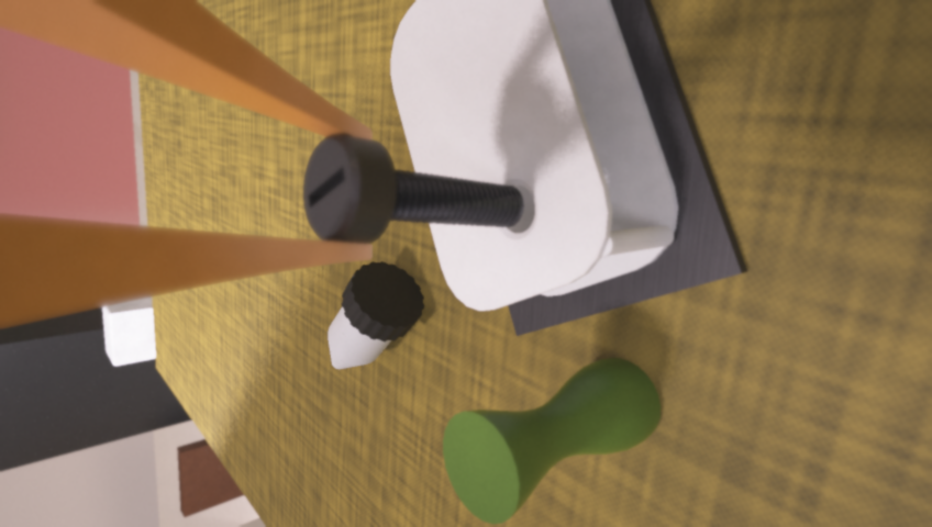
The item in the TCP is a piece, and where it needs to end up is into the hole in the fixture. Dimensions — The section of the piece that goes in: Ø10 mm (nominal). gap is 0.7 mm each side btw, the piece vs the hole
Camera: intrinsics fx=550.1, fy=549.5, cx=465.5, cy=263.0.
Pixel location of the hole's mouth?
(514, 209)

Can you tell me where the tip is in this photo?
(509, 206)

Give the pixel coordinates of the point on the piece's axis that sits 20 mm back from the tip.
(442, 200)

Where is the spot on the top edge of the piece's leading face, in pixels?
(509, 186)

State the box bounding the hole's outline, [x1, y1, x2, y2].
[497, 185, 532, 233]

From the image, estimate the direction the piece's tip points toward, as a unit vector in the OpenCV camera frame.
[0.74, 0.00, 0.68]

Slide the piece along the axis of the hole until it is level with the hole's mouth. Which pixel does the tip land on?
(516, 206)

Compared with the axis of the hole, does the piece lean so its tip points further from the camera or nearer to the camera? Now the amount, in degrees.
1° further

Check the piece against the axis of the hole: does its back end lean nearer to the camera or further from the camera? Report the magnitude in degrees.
1° nearer

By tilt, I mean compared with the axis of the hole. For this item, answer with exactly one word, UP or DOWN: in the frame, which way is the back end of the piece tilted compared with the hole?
UP

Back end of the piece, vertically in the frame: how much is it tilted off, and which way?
6°, up

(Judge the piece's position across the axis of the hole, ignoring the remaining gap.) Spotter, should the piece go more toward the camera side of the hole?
No
